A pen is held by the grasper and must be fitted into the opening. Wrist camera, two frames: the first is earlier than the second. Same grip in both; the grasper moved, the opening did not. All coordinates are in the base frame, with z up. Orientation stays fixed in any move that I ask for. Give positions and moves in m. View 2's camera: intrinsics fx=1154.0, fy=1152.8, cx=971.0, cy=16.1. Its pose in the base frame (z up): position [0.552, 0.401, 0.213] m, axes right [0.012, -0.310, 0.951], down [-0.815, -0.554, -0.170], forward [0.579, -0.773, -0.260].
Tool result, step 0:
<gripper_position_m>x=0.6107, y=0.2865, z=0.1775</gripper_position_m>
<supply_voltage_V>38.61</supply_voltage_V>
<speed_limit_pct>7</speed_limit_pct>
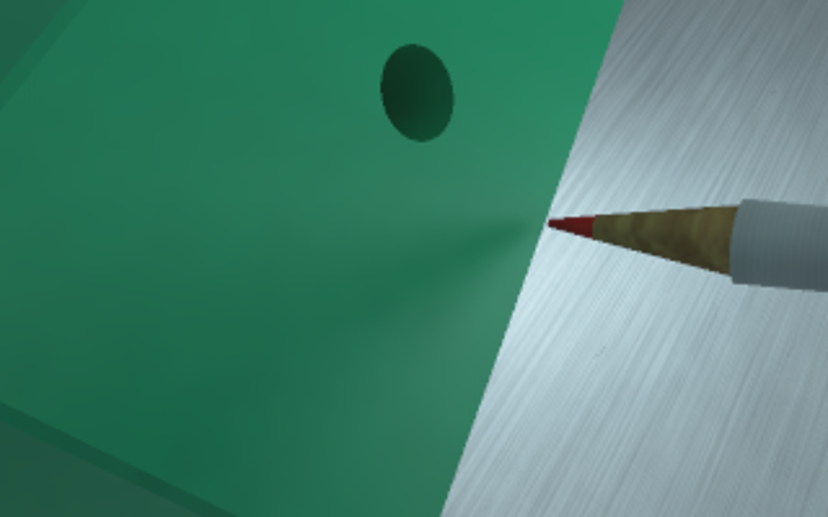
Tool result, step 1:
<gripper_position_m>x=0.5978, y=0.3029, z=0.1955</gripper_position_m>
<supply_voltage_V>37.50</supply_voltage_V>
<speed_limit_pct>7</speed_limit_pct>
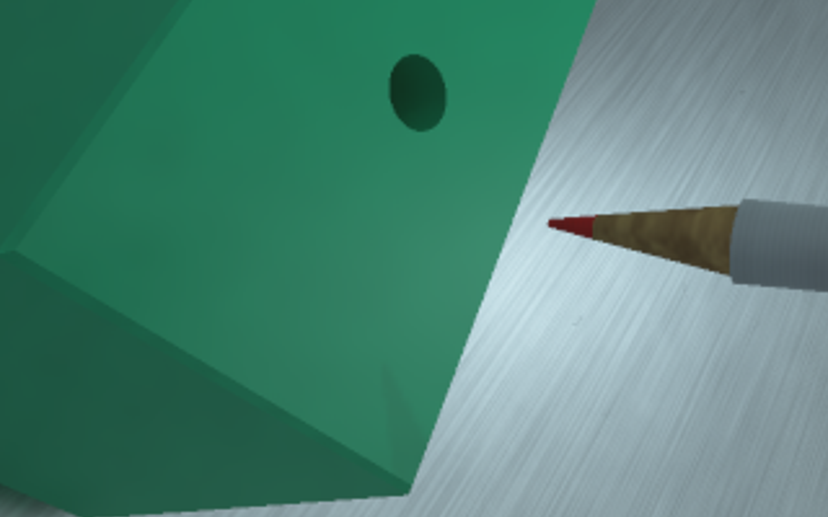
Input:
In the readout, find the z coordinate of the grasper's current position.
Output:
0.1955 m

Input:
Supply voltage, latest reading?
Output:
37.50 V

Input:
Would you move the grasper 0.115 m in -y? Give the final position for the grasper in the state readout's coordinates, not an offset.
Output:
x=0.5978, y=0.1879, z=0.1955

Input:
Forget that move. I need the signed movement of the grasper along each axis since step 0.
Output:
x=-0.0129, y=0.0164, z=0.0180
